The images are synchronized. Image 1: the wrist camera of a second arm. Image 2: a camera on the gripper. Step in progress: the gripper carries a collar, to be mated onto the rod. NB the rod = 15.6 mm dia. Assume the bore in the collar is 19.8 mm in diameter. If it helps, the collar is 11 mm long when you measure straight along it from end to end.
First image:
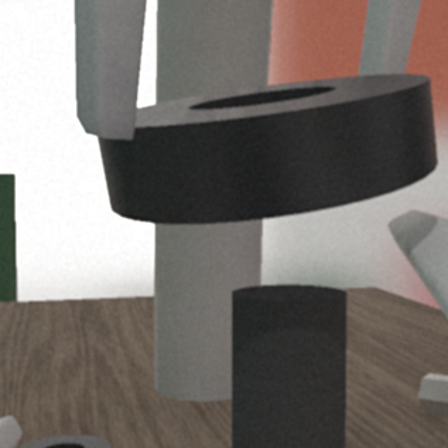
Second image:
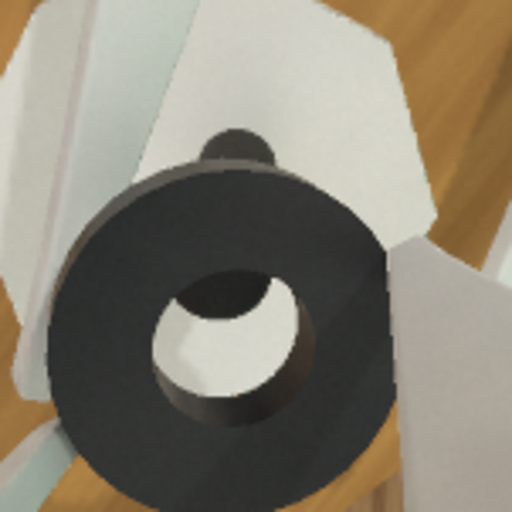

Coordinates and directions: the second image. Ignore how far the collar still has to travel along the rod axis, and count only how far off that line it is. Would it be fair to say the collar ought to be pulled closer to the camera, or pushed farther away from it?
pulled
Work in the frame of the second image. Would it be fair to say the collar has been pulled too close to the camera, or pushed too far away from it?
pushed
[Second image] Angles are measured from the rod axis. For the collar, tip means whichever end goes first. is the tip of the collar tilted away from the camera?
yes
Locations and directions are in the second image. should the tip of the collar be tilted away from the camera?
no
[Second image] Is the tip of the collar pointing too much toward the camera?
No
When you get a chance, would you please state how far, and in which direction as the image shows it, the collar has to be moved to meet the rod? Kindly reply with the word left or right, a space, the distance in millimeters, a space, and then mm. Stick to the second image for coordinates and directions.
left 1.8 mm
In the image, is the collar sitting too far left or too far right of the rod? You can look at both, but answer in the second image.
Right
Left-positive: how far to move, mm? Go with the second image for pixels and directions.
1.8 mm
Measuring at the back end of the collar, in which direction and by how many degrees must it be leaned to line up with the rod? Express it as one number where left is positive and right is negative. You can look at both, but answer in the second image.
+10°
